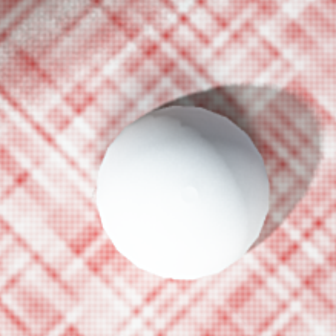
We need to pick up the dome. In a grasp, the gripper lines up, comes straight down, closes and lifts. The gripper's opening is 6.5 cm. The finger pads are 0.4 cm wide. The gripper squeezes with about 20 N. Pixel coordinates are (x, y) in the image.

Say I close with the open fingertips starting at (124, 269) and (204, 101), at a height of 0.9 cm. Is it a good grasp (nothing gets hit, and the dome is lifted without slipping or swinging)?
Yes
